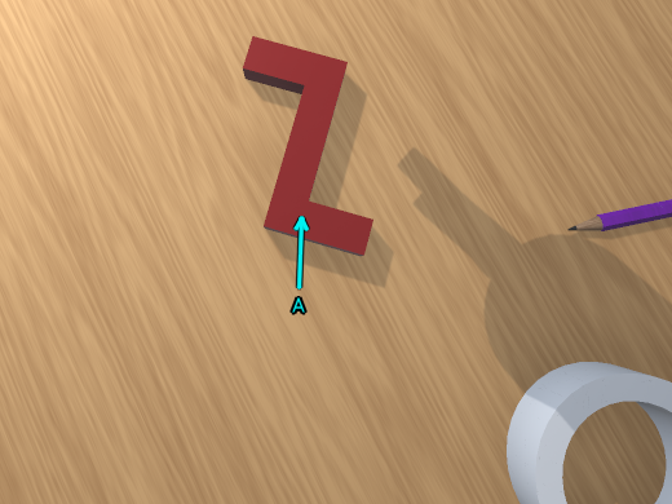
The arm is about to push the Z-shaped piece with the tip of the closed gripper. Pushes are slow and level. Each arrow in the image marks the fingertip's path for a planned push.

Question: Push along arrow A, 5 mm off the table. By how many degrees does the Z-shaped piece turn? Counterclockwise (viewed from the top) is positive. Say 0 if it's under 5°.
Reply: 0
